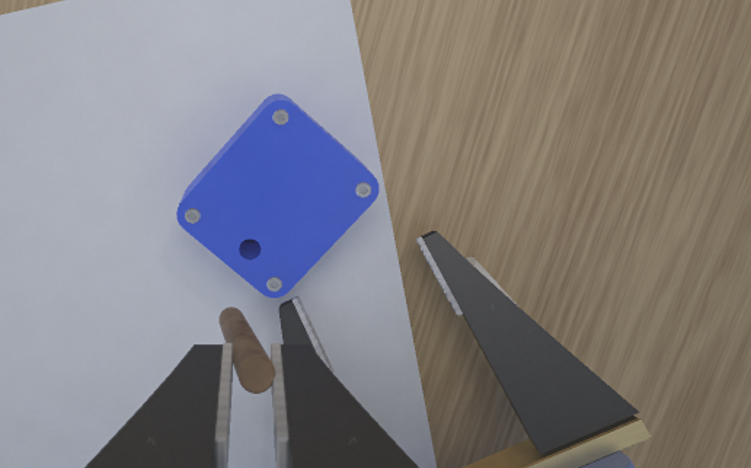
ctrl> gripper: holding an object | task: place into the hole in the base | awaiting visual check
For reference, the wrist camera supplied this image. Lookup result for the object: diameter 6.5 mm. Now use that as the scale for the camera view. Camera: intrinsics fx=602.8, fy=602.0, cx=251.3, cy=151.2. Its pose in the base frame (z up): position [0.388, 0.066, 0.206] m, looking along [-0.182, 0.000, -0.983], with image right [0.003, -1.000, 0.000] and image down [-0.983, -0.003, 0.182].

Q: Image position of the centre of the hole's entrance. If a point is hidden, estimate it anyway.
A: [249, 249]

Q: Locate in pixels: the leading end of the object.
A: [231, 319]

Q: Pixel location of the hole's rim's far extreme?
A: [249, 259]

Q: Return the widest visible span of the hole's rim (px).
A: 22 px

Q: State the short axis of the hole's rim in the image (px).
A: 21 px

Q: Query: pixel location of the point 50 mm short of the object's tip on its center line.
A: [255, 370]

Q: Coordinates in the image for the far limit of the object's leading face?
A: [231, 330]

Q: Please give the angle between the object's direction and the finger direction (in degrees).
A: 18 degrees

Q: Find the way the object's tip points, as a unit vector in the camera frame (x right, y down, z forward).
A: [-0.12, 0.09, 0.99]

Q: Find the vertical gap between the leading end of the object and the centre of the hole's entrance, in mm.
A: 38 mm

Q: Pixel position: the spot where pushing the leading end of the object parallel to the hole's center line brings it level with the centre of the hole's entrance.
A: [235, 265]

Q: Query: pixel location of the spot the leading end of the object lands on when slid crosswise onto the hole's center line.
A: [249, 300]

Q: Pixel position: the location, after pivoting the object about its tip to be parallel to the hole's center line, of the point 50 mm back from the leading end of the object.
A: [221, 447]

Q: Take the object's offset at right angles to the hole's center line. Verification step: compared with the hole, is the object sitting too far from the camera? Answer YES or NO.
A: YES

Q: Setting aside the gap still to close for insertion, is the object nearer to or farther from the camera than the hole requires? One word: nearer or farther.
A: farther

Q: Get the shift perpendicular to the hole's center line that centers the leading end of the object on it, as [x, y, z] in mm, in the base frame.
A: [5.4, -4.8, 0.0]

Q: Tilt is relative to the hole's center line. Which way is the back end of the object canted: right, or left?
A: It's canted right.

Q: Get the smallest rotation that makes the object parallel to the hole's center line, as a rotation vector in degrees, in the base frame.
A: [-7, -16, 0]

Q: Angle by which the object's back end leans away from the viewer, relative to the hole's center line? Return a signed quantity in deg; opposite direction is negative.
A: -16

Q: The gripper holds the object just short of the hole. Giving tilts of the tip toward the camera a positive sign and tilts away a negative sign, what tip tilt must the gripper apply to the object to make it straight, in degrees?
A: +16°

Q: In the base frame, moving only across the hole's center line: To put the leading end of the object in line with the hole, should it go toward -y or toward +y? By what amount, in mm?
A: -y, 5 mm

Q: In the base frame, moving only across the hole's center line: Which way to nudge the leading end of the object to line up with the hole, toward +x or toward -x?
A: +x
